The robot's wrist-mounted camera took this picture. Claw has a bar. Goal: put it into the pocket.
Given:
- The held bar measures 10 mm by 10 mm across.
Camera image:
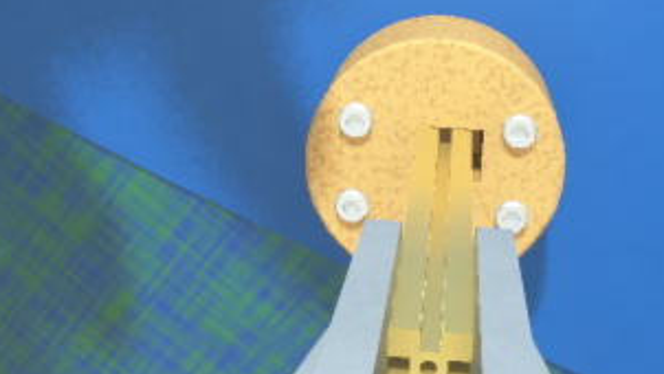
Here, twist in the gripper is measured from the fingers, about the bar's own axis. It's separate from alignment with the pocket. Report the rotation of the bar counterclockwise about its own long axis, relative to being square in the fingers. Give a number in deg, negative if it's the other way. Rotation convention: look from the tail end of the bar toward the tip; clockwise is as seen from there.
0
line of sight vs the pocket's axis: 17°
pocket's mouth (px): [454, 154]

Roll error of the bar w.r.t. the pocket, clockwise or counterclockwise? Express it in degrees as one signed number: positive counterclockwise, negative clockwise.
0
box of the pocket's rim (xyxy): [425, 126, 484, 182]
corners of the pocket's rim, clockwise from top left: [428, 126], [484, 130], [479, 182], [425, 179]
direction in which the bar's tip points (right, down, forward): [0.06, -0.27, 0.96]
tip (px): [444, 153]
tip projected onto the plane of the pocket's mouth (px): [444, 153]
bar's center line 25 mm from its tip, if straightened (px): [441, 196]
